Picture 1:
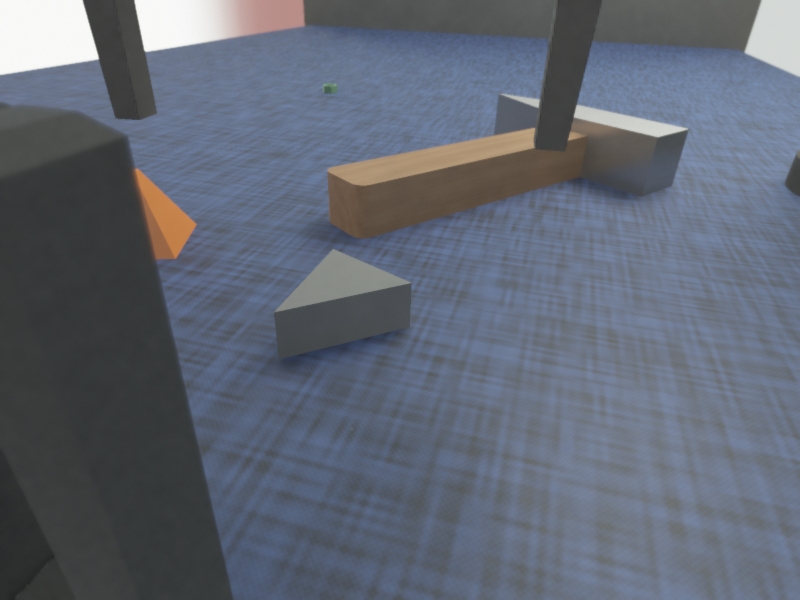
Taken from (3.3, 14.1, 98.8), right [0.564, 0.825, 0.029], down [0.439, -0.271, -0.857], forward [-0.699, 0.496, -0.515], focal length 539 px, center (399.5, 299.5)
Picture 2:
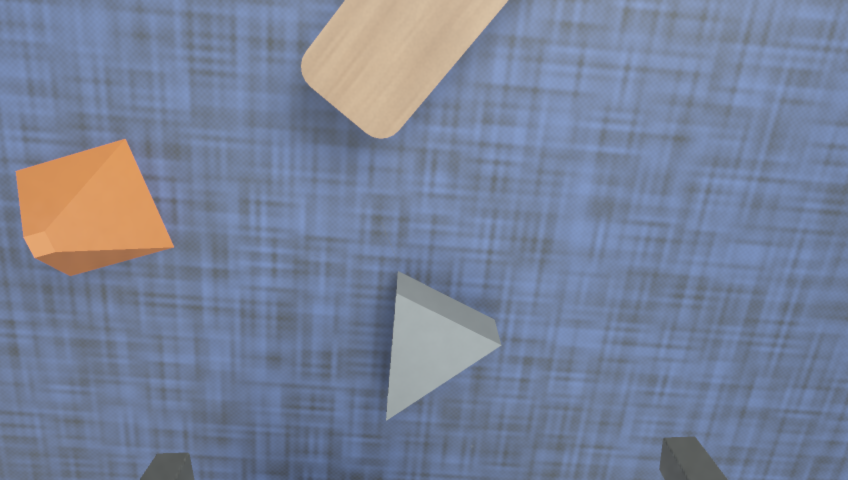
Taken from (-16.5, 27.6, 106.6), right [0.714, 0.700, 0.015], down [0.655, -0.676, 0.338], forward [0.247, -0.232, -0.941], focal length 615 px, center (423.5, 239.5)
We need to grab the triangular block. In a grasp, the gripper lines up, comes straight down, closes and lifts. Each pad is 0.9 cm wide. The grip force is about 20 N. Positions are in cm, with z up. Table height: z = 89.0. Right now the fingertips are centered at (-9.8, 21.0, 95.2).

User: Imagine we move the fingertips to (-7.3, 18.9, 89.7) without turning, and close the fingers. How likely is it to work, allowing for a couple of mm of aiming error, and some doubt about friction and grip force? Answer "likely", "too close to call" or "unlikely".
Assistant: unlikely

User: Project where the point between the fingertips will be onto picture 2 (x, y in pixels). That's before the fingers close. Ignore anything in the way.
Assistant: (433, 426)

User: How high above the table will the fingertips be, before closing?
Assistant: 0.7 cm

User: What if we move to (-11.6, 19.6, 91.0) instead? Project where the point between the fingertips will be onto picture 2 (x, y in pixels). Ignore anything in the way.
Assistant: (343, 354)

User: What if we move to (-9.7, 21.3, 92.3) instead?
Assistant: (435, 382)

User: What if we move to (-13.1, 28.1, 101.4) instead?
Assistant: (726, 247)
